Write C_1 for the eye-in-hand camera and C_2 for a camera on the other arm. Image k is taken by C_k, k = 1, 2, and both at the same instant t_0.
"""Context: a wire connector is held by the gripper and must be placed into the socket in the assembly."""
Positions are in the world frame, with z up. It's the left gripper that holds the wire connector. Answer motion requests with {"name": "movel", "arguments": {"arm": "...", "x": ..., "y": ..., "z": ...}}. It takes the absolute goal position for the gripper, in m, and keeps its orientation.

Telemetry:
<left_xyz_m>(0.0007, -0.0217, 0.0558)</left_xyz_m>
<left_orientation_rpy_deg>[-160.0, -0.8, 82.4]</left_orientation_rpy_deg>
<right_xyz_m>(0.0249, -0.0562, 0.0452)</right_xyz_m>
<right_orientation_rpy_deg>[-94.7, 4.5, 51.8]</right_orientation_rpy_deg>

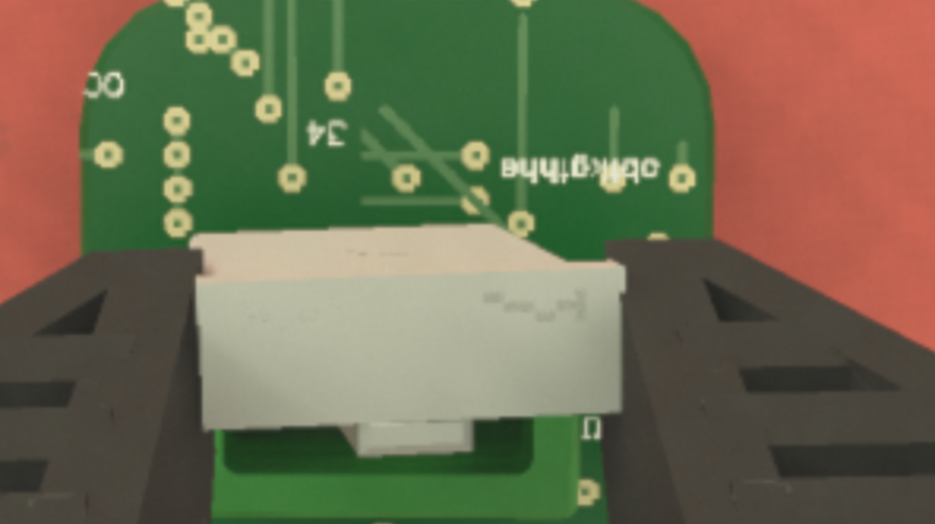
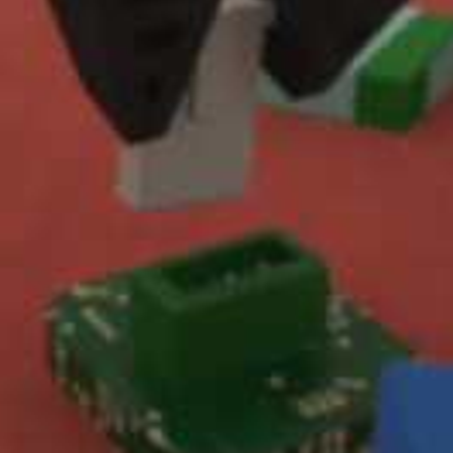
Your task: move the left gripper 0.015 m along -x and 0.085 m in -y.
{"name": "movel", "arguments": {"arm": "left", "x": -0.0143, "y": -0.1067, "z": 0.0558}}
